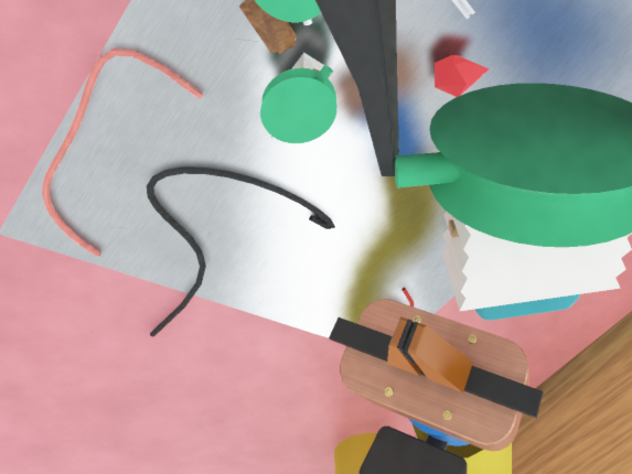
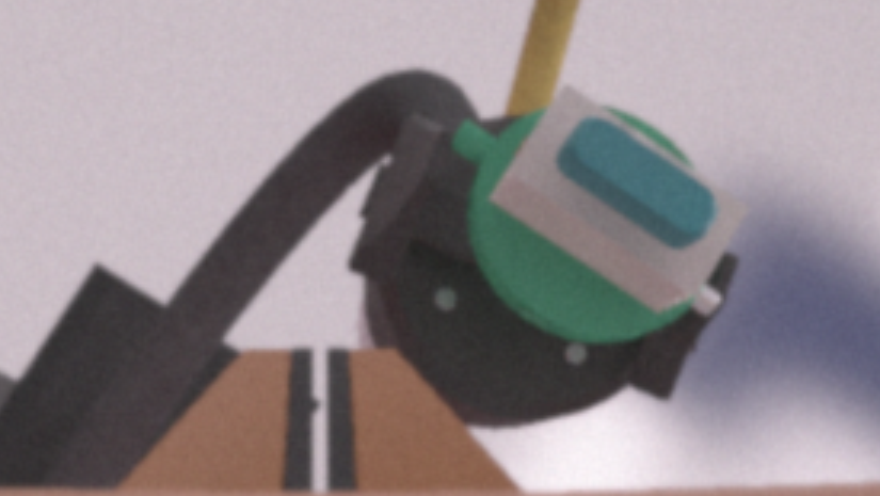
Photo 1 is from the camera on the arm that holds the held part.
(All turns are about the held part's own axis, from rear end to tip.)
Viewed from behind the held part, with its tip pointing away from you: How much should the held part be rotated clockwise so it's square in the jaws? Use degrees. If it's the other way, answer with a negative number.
11.5
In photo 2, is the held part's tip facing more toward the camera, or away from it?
toward
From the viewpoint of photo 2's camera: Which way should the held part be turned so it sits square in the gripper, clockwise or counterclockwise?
counterclockwise
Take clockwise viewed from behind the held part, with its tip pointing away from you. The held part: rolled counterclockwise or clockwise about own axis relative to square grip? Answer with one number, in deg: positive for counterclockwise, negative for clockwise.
11.5
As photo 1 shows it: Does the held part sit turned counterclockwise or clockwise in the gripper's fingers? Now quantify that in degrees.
11.5° counterclockwise
